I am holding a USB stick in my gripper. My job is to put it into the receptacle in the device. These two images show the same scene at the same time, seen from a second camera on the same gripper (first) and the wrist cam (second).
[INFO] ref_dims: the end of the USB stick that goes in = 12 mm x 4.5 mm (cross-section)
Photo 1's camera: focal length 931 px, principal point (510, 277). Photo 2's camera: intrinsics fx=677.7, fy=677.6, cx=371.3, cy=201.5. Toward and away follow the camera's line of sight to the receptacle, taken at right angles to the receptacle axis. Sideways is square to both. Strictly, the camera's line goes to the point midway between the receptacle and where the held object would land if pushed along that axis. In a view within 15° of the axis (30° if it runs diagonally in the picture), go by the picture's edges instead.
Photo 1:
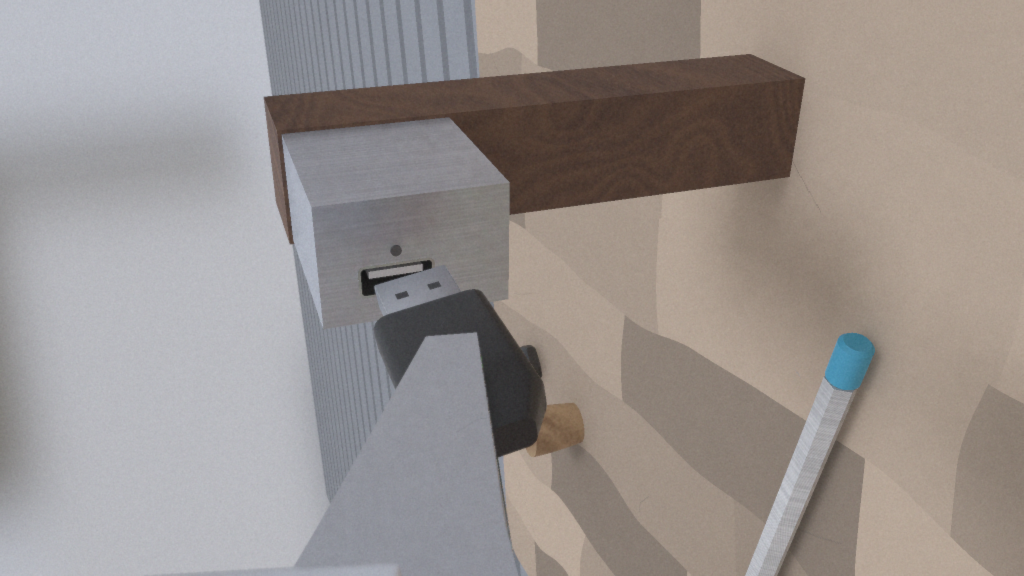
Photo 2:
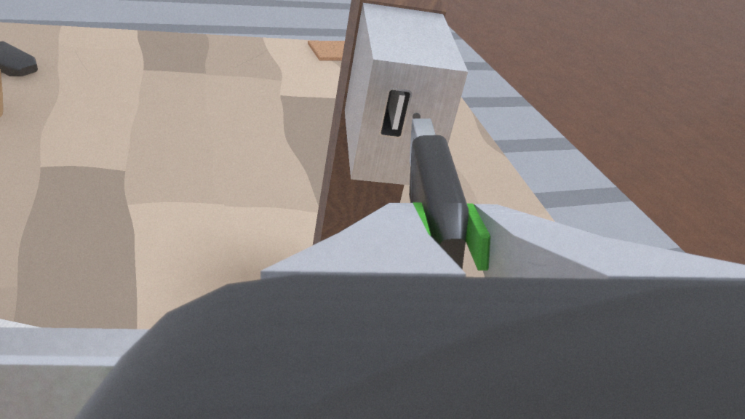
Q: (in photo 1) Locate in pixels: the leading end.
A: (412, 286)
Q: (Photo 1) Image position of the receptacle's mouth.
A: (397, 277)
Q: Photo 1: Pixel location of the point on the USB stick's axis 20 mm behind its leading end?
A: (445, 348)
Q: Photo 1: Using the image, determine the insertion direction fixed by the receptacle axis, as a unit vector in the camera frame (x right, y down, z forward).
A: [-0.33, -0.44, 0.83]
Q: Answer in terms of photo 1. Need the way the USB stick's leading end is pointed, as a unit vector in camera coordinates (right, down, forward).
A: [-0.33, -0.44, 0.83]
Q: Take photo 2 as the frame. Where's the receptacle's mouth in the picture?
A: (395, 113)
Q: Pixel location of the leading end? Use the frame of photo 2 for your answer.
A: (420, 140)
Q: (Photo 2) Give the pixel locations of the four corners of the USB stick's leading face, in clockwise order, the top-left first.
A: (411, 118), (431, 117), (427, 161), (409, 162)
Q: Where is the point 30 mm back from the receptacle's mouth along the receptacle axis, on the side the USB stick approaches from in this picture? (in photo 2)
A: (409, 181)
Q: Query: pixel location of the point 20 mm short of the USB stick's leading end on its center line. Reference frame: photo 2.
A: (432, 189)
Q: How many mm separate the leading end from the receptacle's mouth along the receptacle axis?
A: 12.2 mm
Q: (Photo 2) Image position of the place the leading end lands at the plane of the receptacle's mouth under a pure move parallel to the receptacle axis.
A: (413, 115)
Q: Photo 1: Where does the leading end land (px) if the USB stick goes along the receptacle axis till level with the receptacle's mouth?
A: (394, 254)
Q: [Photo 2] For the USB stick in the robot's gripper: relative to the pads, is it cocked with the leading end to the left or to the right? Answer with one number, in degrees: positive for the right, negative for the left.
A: -5
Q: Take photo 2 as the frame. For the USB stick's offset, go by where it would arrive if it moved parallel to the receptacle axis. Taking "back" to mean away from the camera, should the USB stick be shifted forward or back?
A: forward
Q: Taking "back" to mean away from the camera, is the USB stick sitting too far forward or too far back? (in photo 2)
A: too far back
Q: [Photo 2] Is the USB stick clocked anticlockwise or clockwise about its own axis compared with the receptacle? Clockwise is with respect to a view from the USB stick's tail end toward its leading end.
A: Anticlockwise
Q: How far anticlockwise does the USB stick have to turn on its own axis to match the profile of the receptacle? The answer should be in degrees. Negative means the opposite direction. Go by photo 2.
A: -9
